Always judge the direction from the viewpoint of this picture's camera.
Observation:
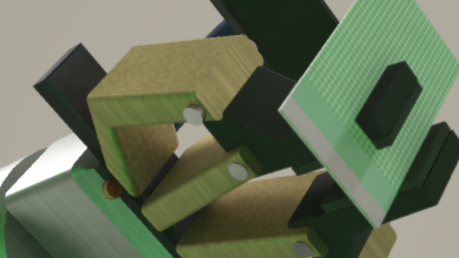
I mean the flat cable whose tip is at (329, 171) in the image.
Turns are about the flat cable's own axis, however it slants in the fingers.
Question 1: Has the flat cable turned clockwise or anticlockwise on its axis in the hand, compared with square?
Anticlockwise
